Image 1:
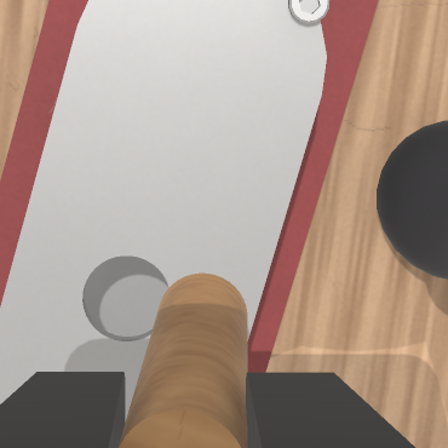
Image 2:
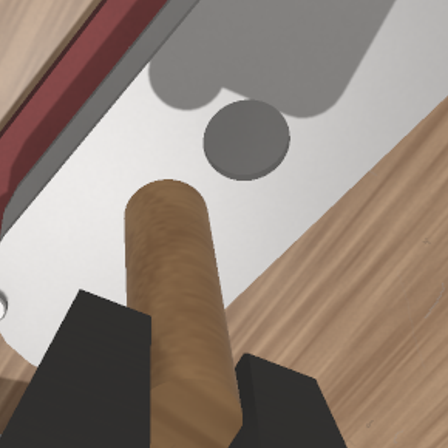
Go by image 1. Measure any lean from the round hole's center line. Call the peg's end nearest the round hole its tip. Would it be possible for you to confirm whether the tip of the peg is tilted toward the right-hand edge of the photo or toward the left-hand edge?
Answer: It is tilted toward the right-hand edge.
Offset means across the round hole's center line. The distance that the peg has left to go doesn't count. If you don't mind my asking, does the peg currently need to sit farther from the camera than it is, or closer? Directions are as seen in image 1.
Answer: farther
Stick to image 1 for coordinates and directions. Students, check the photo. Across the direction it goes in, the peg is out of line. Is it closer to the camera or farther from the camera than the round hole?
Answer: Closer
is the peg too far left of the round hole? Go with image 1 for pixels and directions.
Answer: no
